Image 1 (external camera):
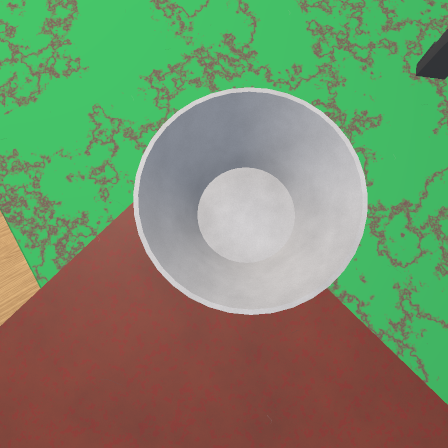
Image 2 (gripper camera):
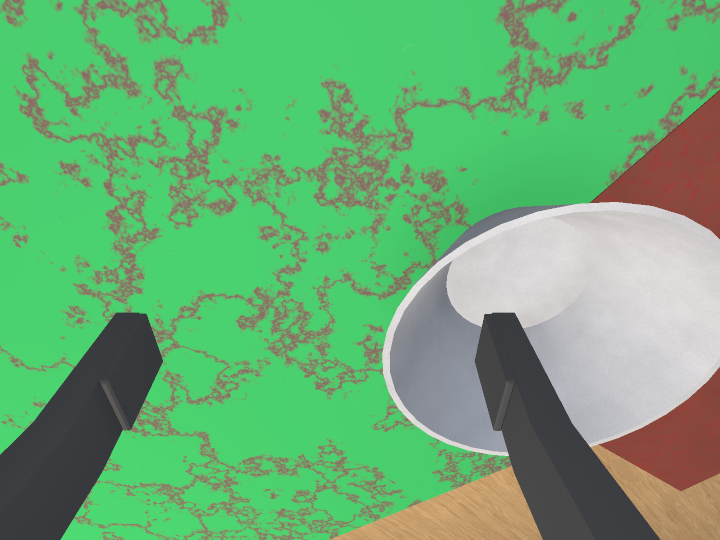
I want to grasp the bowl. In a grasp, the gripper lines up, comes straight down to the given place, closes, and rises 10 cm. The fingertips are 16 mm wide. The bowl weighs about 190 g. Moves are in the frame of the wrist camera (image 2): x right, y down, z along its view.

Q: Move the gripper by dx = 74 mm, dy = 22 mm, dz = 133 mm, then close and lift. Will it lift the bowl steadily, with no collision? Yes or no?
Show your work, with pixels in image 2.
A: Open fingertips: (409, 341) and (554, 341)
Their height above the table: 47 mm
Way in: a finger hits the bowl at (398, 373).
Answer: No
